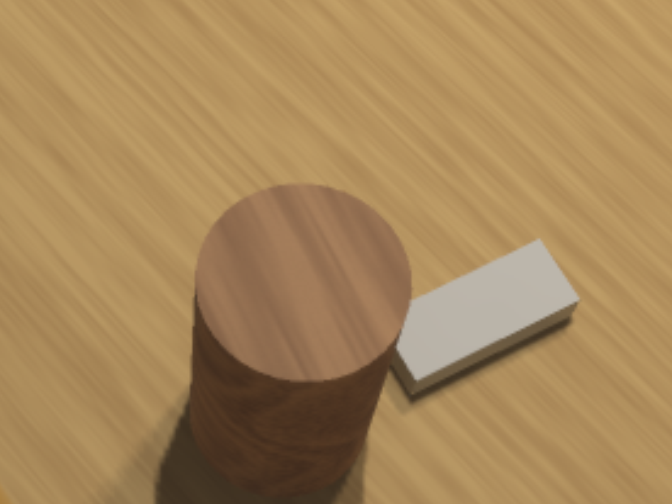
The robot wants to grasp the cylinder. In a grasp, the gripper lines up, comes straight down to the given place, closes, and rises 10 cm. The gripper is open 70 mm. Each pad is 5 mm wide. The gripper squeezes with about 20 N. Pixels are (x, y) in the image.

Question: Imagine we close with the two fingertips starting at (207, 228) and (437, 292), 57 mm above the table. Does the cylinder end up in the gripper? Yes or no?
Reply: No
